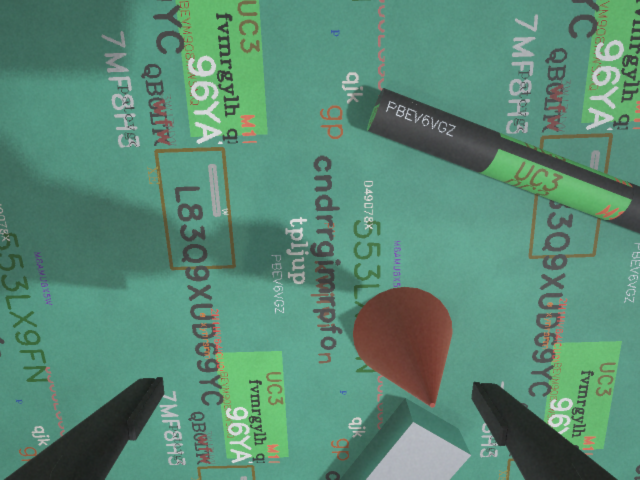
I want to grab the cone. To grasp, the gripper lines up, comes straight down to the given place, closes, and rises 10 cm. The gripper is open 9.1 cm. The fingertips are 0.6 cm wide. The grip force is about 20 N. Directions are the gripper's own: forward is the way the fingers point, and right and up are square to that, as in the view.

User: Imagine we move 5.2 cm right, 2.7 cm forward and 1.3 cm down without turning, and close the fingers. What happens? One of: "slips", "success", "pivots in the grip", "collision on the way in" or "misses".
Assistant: success

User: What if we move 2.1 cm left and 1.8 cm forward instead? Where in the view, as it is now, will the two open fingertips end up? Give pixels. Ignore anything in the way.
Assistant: (121, 352) and (389, 356)

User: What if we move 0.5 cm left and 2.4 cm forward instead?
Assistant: (174, 344) and (431, 348)
